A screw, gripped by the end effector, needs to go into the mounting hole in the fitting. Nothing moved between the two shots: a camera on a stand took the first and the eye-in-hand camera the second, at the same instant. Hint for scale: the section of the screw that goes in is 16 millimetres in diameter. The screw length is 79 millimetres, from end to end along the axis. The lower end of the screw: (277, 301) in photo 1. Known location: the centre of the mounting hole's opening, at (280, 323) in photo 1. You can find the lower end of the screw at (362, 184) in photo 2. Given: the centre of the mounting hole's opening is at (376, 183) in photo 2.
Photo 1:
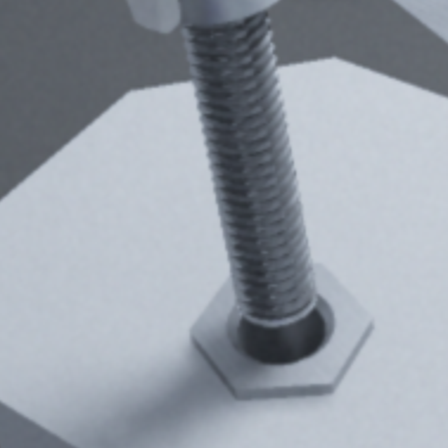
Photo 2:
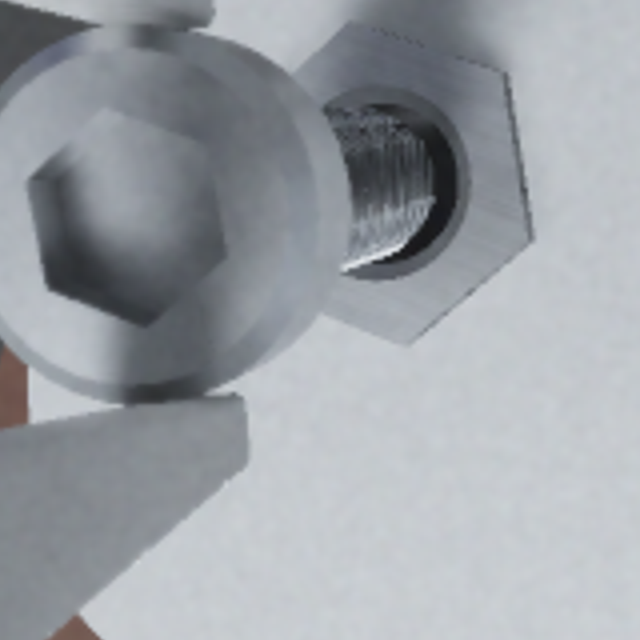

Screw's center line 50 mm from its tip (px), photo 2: (241, 201)
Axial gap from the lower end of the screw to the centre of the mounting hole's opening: 5.7 mm

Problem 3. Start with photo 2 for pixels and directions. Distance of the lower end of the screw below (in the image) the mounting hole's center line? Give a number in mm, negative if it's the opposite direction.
0.2
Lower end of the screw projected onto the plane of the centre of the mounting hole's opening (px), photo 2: (379, 185)
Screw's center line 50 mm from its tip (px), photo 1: (234, 76)
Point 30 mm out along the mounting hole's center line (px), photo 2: (276, 173)

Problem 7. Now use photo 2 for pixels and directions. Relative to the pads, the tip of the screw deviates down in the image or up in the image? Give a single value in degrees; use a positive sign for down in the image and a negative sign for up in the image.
-4
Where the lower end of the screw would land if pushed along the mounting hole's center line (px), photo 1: (279, 322)

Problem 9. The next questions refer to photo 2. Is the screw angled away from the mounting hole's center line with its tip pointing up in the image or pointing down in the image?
Up

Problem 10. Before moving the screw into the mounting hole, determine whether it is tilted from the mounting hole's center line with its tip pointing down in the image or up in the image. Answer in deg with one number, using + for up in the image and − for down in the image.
3
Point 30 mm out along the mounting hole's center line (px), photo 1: (266, 206)

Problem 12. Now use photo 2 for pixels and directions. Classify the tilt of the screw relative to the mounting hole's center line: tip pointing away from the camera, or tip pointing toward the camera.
Away

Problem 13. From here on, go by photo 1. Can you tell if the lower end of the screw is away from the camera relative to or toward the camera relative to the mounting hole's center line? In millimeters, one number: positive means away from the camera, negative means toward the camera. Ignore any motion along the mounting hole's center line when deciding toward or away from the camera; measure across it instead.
0.4
